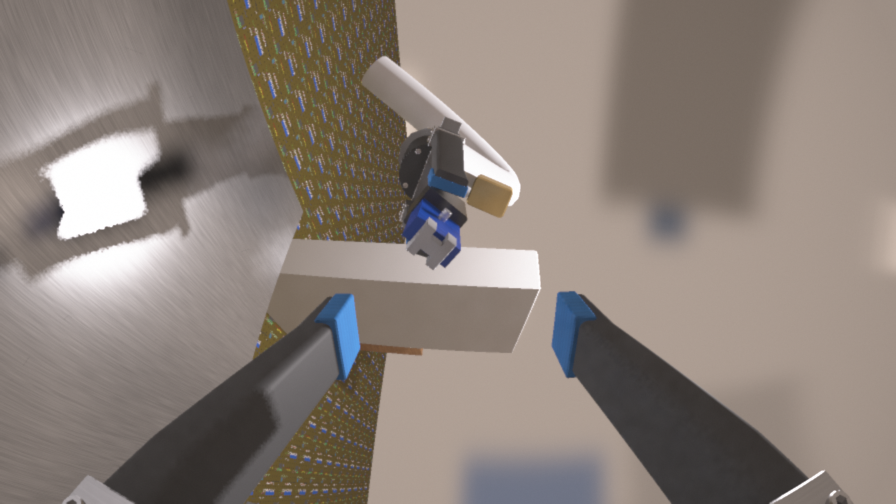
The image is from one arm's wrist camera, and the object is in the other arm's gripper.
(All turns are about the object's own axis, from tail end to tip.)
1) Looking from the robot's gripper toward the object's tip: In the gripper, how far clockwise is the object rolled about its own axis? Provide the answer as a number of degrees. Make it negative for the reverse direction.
-18
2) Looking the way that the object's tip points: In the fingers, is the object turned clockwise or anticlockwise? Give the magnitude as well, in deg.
Anticlockwise, 18 degrees
